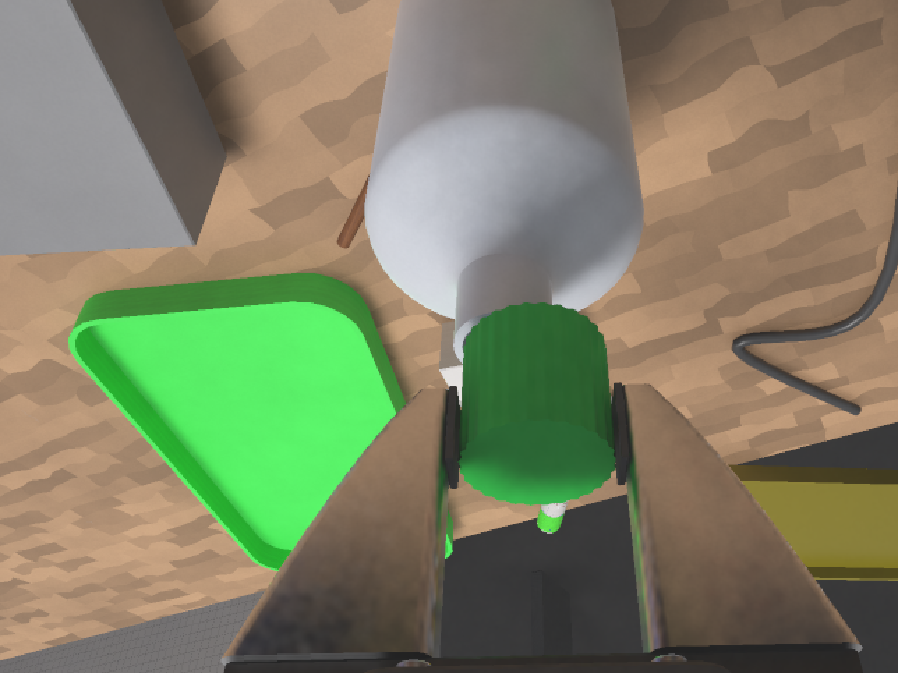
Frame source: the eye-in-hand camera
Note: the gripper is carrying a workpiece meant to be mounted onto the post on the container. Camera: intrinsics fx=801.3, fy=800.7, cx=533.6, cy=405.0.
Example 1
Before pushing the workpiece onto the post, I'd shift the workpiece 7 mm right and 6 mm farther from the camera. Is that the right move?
No. That move goes the wrong way. Shift the workpiece 7 mm left and 6 mm farther from the camera. Then push it straight on.

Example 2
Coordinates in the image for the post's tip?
(503, 348)

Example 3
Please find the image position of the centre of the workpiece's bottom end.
(534, 352)

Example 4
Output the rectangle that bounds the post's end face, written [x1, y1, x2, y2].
[455, 314, 552, 378]

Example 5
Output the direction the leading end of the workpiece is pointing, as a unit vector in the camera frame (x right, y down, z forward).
[-0.02, -0.80, 0.60]

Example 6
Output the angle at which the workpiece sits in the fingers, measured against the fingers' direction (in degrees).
0°

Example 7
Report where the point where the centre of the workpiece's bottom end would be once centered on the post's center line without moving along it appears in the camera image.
(503, 370)

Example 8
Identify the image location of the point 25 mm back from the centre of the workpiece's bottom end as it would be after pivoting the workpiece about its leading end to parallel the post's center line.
(537, 453)

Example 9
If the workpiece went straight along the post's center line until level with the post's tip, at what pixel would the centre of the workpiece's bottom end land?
(534, 329)

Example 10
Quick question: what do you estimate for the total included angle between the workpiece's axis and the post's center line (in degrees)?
0°

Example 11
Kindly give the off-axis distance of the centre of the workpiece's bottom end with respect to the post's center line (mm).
9 mm
